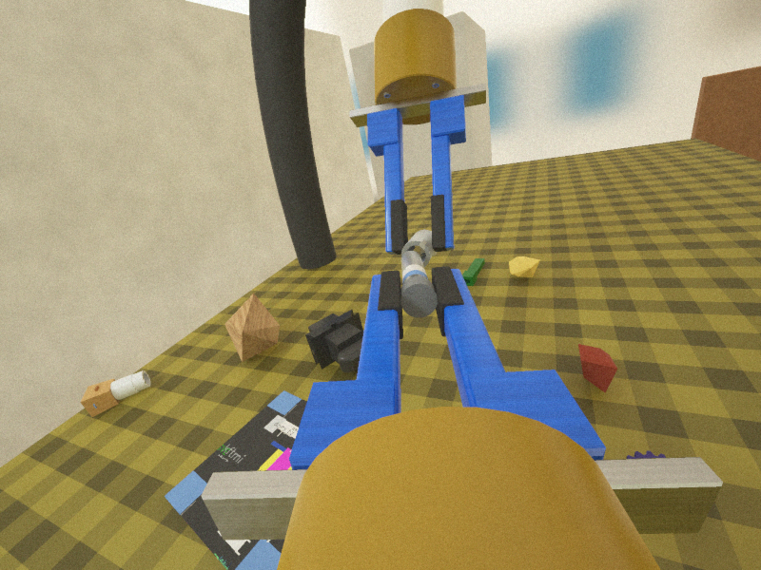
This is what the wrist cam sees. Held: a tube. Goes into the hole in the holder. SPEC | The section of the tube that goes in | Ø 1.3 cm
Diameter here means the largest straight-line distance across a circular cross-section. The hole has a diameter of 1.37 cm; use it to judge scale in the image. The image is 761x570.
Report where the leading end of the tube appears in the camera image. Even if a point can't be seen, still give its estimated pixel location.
(411, 260)
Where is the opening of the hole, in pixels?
(415, 255)
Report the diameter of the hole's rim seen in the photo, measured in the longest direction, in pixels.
21 px
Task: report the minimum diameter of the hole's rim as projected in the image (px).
20 px
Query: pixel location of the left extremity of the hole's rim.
(405, 254)
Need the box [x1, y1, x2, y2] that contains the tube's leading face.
[402, 251, 420, 268]
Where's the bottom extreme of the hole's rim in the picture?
(415, 265)
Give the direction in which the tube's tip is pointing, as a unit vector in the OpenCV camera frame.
[0.04, -0.30, 0.95]
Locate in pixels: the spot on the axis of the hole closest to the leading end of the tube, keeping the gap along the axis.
(413, 258)
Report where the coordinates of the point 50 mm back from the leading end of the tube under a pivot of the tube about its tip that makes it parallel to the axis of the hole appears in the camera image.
(393, 285)
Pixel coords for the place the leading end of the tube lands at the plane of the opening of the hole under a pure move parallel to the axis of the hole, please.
(413, 257)
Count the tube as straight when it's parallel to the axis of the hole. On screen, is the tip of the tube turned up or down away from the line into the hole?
down
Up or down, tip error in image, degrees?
Down 3°
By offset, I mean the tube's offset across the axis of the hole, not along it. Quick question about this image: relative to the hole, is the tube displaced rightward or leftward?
It's displaced leftward.
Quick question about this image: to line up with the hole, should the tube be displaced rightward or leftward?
It should be displaced rightward.
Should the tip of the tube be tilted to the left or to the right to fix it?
The tip should be tilted to the right.
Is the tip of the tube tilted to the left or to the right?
The tip is tilted to the left.
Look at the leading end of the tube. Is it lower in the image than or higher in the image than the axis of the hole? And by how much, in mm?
Lower, 1 mm
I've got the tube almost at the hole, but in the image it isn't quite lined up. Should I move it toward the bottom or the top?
top
